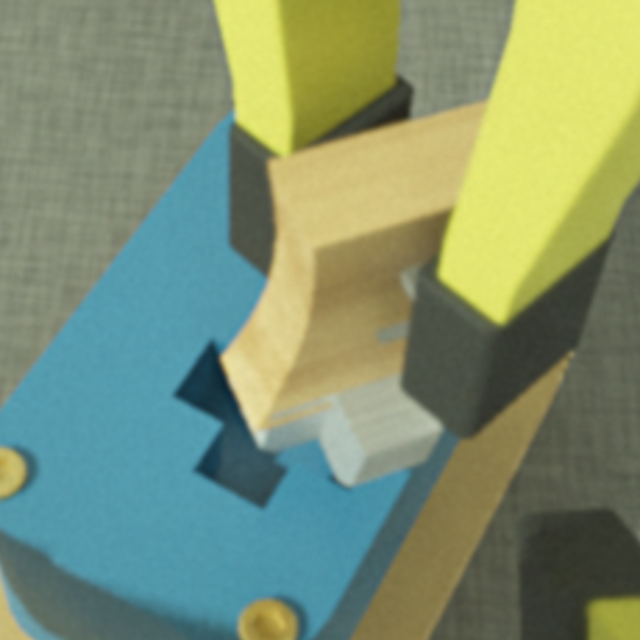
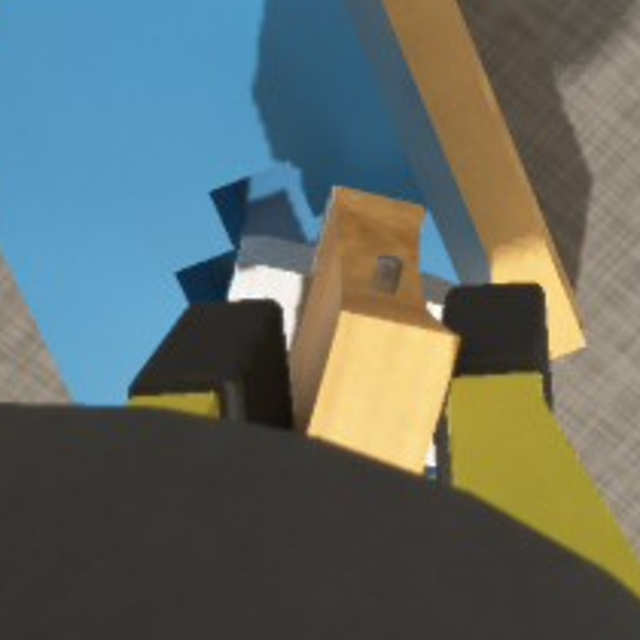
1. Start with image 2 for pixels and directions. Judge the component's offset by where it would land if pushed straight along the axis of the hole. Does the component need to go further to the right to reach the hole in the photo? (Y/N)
N
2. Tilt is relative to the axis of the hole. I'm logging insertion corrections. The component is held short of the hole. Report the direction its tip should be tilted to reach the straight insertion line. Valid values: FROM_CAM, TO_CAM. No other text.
TO_CAM
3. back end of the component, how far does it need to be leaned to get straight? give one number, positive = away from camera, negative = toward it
+4°
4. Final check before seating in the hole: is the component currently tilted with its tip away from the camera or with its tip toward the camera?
It is tilted with its tip 4° away from the camera.
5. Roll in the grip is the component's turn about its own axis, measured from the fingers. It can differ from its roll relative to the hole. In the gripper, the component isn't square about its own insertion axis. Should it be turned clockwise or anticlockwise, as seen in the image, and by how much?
anticlockwise, 20°
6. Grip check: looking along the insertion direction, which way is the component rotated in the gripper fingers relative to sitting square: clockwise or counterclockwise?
Clockwise
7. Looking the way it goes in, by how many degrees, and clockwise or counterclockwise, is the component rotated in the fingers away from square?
It's rotated 20° clockwise away from square.
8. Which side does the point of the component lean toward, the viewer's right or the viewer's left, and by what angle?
The viewer's left, 5°
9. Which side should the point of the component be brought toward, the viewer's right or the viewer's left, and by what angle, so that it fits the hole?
The viewer's right, 5°
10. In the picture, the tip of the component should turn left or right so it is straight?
right
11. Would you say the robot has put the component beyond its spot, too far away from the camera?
No
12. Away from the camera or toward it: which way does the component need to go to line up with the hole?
away
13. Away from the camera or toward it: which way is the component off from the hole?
toward
